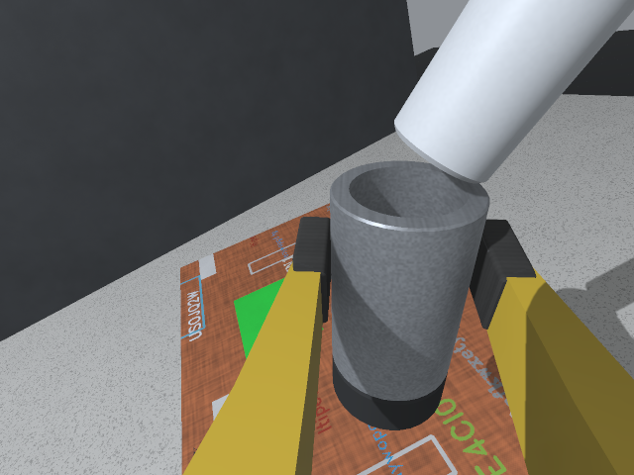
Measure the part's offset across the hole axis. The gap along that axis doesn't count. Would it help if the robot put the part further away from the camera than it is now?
No
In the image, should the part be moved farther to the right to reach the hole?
No
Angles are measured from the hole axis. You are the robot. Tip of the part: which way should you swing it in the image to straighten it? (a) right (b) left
a
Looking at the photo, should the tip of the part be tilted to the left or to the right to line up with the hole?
To the right.
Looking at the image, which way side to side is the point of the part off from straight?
Left
